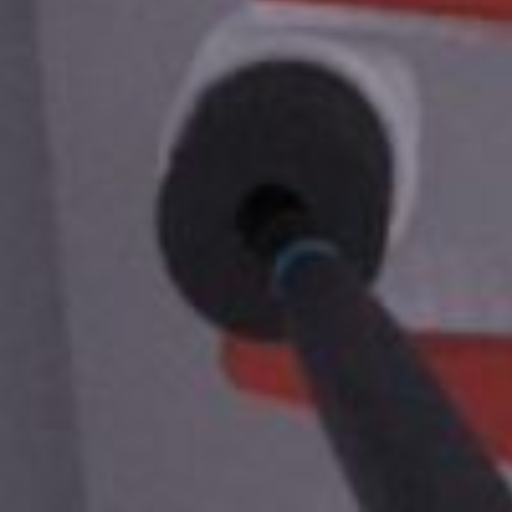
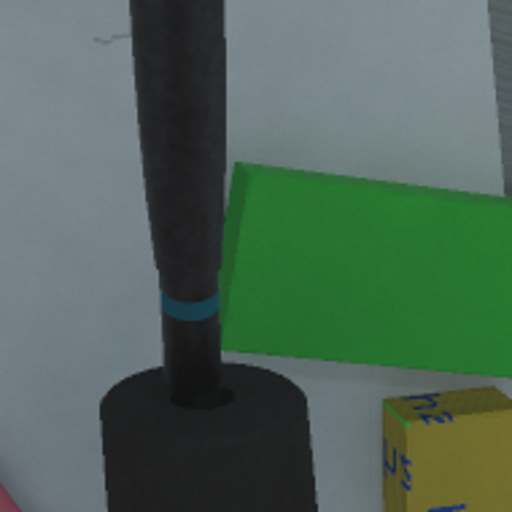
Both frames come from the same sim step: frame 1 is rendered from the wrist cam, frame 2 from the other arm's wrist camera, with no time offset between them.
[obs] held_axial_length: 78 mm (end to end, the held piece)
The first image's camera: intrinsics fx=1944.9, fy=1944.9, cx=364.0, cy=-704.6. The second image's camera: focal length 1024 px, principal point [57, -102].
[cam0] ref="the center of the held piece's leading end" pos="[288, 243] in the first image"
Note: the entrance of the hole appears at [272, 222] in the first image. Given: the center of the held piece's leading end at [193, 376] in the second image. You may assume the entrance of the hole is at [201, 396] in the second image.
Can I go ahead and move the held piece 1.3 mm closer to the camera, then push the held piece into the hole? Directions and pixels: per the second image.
No. That move goes the wrong way. Swing the held piece's tail end 2 degrees left and 16 degrees farther from the camera, pivoting on its tip. Move the held piece 1.3 mm farther from the camera. Then push it straight in.
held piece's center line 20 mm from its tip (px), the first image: [362, 372]
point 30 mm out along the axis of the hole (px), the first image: [215, 437]
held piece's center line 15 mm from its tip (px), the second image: [184, 183]
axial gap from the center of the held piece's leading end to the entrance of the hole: 1.8 mm
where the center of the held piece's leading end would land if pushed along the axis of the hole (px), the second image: [195, 403]
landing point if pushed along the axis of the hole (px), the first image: [290, 232]
